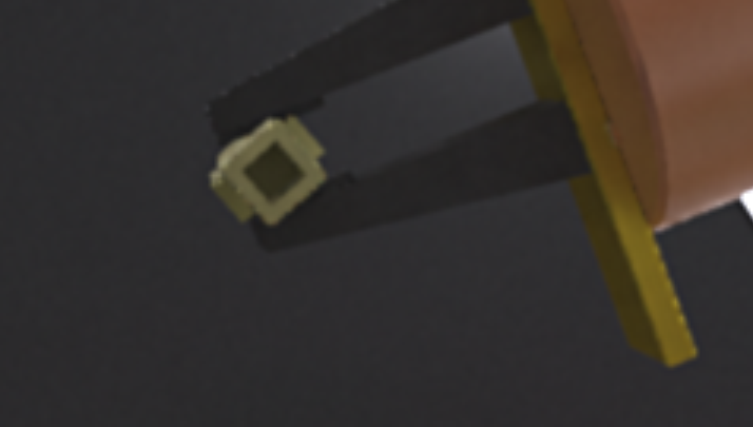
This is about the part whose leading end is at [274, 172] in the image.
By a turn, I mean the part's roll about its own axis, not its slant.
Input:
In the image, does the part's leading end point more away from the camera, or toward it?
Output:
toward
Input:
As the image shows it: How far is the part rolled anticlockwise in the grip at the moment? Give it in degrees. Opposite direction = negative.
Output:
19.4
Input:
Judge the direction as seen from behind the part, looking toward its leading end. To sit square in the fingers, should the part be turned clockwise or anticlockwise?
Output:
anticlockwise
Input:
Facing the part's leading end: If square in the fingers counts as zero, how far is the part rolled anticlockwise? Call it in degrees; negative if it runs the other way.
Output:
19.4
